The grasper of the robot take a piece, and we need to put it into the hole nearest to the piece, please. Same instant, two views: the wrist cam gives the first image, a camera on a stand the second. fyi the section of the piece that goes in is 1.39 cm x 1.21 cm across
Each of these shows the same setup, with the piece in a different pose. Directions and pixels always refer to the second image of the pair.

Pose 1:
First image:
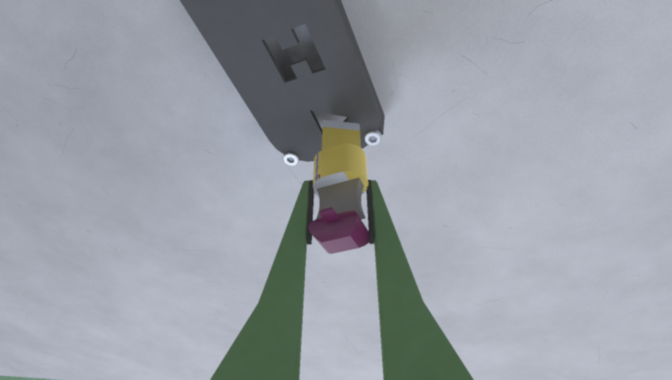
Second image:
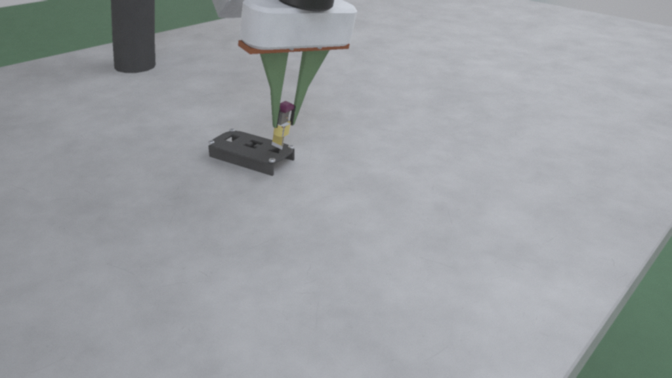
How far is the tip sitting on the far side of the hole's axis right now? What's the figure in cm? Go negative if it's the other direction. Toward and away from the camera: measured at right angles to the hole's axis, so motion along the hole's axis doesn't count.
0.29
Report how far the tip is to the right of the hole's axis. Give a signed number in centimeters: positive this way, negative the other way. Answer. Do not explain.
0.41
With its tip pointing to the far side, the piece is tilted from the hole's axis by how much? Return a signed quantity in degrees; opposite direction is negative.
2
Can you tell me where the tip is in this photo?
[278, 146]

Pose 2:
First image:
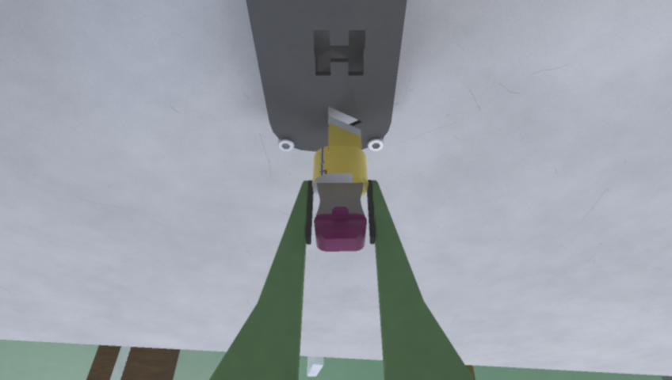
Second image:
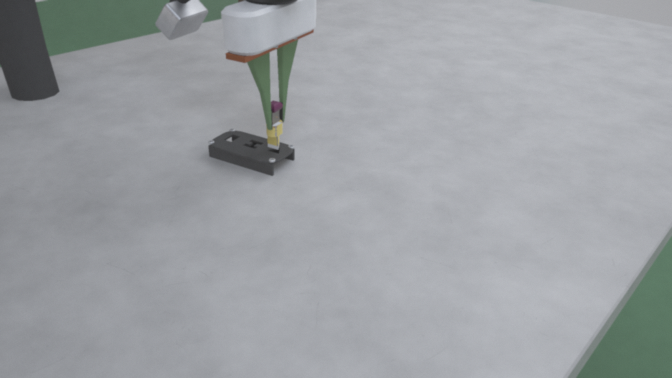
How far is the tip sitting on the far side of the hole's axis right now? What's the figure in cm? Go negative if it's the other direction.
0.00
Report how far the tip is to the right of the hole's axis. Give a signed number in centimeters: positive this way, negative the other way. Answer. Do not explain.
0.00
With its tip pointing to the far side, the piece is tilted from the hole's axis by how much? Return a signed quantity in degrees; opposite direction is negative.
0
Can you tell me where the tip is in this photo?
[275, 147]

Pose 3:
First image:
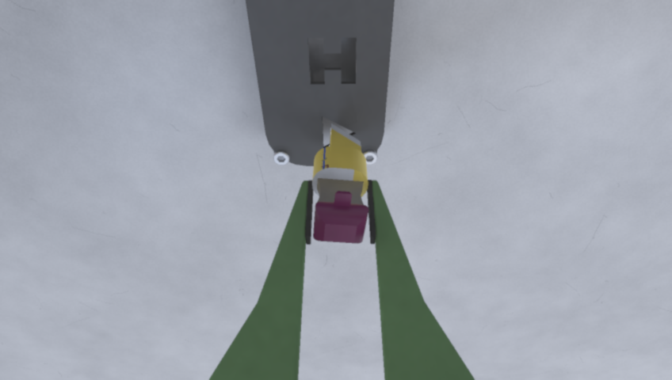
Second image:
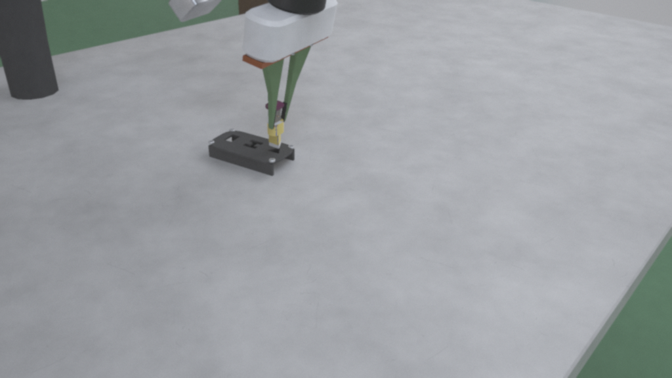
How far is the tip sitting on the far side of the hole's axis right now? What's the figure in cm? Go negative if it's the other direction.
0.21
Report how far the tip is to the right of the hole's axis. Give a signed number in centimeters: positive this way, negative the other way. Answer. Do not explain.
0.13
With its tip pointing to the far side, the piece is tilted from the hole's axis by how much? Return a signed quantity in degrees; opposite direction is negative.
0
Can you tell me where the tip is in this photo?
[276, 145]
